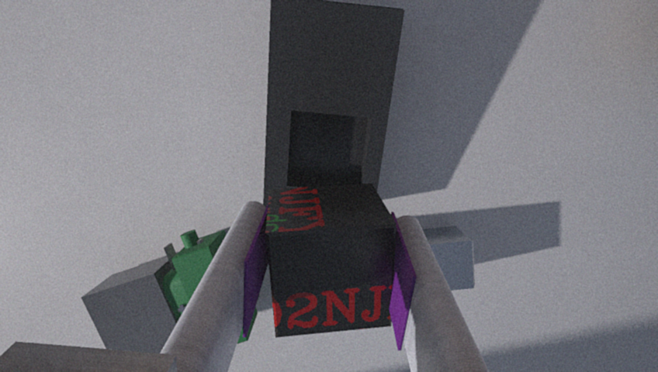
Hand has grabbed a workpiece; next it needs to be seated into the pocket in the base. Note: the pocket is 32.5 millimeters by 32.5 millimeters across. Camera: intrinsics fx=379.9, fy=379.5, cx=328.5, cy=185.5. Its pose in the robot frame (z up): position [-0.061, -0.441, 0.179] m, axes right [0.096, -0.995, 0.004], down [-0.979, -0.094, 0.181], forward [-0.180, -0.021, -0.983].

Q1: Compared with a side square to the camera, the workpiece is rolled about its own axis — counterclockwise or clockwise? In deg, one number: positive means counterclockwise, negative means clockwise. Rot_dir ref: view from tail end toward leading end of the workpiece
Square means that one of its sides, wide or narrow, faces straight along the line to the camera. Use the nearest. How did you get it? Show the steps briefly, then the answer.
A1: Across its leading end, its midline runs from (275, 234) to (368, 227)
Square to the camera, that would run from (276, 240) to (367, 221)
So it's rolled about 9° clockwise
Answer: -9

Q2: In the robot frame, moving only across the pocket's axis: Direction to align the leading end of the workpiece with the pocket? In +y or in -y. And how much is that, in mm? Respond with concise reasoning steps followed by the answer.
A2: Move right ≈ 0.2 mm, along [0.04, -1.00, 0.01]
Move away from the camera ≈ -6.6 mm, along [-0.98, -0.04, -0.18]
y: 0.2 × -1.0 + -6.6 × -0.04 = 0.1 mm
Answer: +y, 0.1 mm

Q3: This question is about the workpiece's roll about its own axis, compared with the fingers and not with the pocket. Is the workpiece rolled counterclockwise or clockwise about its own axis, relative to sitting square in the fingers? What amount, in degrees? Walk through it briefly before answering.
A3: Across its leading end, its midline runs from (275, 234) to (368, 227)
Square in the fingers, that would run from (275, 229) to (367, 232)
So it's rolled about 7° counterclockwise
Answer: counterclockwise, 7°

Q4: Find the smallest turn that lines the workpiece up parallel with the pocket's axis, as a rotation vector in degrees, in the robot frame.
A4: [-7, 0, -1]

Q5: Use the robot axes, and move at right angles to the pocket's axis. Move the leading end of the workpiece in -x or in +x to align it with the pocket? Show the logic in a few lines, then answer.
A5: Move right ≈ 0.2 mm, along [0.04, -1.00, 0.01]
Move away from the camera ≈ -6.6 mm, along [-0.98, -0.04, -0.18]
x: 0.2 × 0.04 + -6.6 × -0.98 = 6.5 mm
Answer: +x

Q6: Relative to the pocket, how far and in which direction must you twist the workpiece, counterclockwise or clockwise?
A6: Twist it 7° clockwise.

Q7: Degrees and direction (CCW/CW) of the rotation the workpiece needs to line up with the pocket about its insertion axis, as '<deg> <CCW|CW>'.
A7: 7 CW

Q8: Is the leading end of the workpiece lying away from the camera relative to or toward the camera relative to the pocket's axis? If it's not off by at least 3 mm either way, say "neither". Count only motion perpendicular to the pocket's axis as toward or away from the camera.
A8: away

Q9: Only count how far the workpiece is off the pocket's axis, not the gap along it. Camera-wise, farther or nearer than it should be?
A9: Farther

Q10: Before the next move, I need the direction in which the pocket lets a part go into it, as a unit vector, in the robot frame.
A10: [0.18, 0.00, -0.98]

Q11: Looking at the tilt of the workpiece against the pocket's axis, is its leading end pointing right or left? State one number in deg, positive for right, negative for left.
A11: -7

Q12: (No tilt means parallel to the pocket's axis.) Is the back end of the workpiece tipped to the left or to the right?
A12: right

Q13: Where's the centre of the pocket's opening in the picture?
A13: (327, 153)

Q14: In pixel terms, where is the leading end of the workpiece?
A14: (322, 230)

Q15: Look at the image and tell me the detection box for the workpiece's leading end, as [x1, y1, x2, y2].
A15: [272, 184, 368, 273]

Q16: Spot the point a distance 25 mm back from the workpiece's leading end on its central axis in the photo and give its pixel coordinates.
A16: (333, 283)

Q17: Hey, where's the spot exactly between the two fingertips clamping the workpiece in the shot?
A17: (328, 236)

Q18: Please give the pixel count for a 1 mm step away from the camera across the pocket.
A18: 2.3

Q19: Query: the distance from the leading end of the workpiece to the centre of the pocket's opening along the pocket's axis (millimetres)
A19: 56.8 mm

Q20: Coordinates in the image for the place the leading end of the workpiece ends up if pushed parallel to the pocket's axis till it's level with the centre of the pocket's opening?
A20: (326, 168)
